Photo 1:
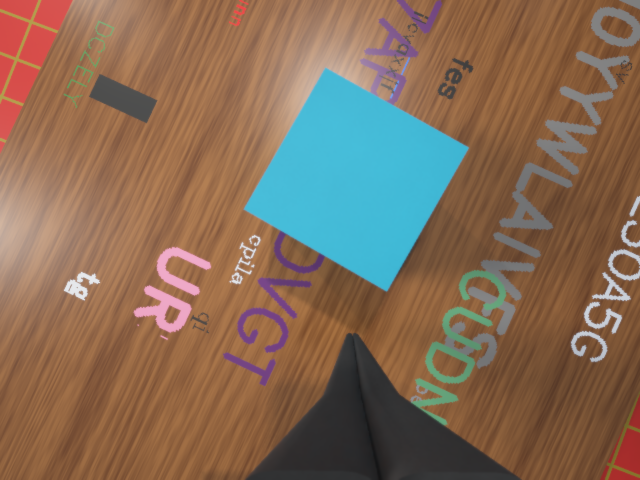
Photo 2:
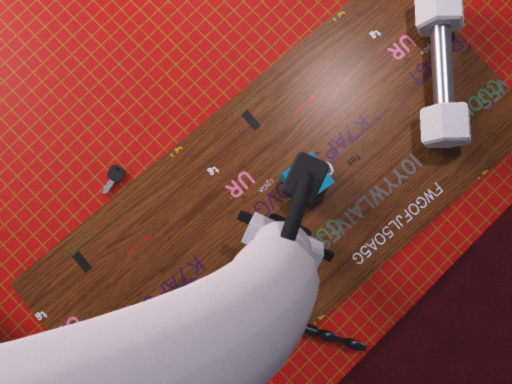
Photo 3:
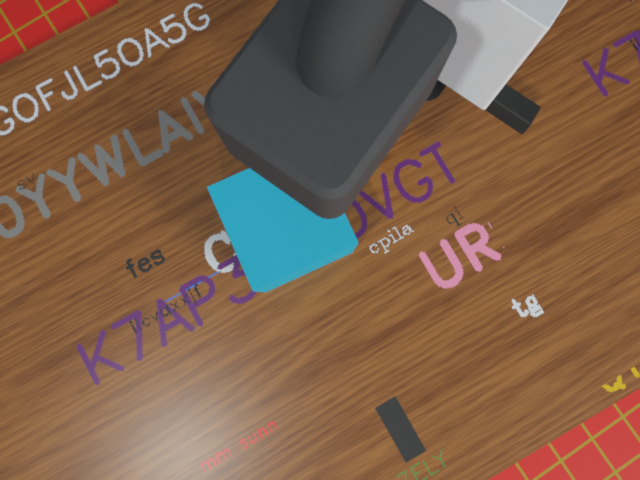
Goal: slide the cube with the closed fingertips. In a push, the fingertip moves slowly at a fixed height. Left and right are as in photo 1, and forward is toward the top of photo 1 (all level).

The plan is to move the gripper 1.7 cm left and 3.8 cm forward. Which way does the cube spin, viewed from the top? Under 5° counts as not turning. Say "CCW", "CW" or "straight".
CW
